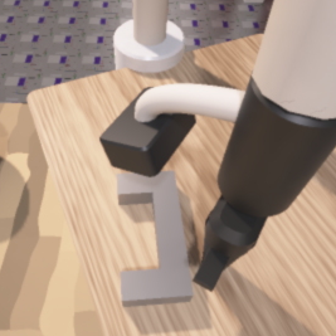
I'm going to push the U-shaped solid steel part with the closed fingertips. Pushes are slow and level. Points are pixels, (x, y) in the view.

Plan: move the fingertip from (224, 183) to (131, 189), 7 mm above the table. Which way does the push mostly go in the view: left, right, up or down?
left

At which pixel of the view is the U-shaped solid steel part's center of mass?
(157, 232)

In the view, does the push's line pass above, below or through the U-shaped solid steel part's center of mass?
Above it

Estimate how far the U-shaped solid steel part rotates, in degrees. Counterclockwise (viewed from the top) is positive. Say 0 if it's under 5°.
34
